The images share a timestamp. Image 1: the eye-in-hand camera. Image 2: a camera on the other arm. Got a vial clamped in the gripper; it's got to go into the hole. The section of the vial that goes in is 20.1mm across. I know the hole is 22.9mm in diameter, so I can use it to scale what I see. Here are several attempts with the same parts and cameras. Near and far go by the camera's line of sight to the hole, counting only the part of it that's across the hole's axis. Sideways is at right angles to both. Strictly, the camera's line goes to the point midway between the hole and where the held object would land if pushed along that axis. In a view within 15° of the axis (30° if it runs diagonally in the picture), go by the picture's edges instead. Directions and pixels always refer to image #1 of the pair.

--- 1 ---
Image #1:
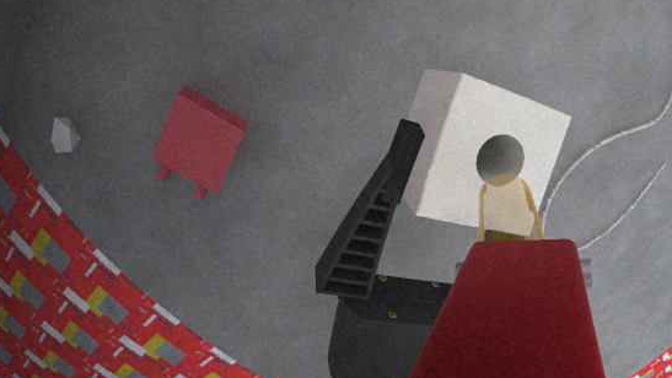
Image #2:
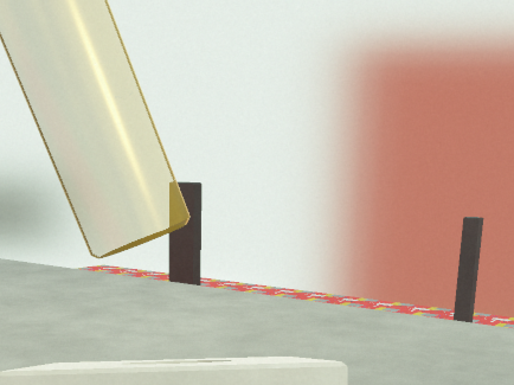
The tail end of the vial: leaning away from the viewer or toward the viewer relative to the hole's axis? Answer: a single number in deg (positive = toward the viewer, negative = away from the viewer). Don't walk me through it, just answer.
17

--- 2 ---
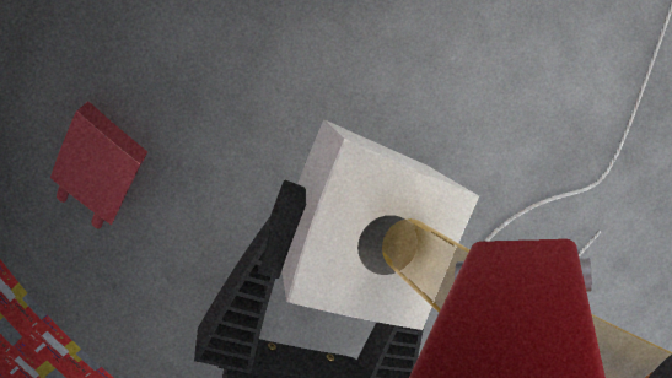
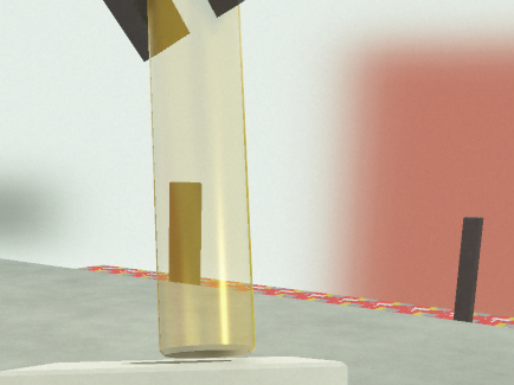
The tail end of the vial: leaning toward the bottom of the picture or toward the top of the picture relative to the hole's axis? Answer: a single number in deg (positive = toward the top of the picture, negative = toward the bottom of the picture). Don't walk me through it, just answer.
5
